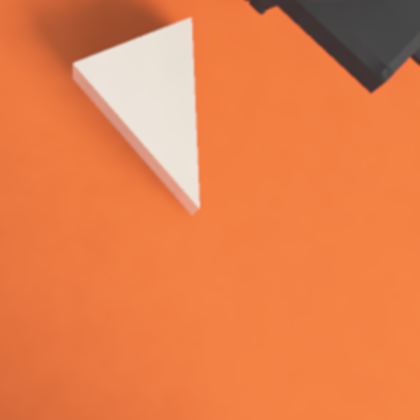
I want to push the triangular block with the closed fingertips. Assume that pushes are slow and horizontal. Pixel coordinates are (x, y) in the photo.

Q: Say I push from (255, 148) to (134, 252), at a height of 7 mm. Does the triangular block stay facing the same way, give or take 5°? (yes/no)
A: no
